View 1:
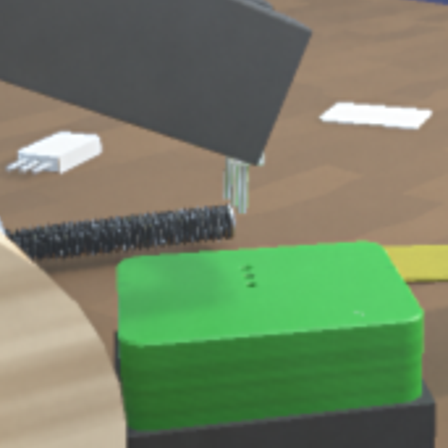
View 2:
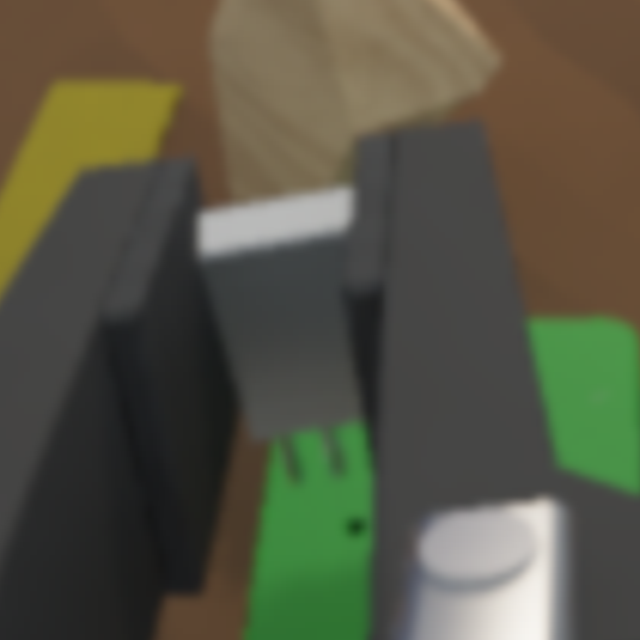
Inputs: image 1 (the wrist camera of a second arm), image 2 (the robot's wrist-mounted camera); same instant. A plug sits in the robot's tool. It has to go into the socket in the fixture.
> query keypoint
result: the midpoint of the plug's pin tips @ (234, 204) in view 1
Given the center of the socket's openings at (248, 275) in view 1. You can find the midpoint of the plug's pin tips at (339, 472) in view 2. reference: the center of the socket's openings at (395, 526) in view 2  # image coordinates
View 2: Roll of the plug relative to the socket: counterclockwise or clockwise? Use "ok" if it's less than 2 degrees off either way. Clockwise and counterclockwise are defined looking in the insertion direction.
Counterclockwise
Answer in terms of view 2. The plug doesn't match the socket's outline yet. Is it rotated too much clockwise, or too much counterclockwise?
It's rotated too much counterclockwise.
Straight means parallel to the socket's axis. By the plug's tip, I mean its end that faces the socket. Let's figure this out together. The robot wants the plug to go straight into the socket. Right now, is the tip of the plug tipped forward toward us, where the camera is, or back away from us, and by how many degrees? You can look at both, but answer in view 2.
Forward toward us, 4 degrees.
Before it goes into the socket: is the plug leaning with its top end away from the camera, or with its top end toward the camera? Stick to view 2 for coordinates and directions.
away
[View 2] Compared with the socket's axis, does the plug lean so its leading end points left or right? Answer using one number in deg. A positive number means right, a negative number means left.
-1
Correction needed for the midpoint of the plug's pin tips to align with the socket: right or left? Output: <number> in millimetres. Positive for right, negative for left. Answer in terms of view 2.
3.4
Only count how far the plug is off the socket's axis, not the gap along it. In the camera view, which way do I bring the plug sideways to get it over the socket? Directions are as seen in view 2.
To the right
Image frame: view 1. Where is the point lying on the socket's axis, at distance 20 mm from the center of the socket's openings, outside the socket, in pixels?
(245, 150)
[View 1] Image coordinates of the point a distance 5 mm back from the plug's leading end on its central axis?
(236, 173)
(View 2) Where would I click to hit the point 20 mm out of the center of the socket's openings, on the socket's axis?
(361, 388)
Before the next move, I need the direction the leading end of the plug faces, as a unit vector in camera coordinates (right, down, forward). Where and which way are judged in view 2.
[0.12, 0.72, 0.68]
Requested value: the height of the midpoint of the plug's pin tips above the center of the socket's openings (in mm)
10.6 mm
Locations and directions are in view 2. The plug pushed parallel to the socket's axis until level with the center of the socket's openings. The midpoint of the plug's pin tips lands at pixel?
(358, 540)
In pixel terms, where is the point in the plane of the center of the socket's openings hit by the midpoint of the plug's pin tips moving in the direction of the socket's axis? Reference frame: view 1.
(237, 269)
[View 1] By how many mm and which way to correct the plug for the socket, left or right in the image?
1.8 mm right
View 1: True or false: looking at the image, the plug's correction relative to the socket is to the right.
True
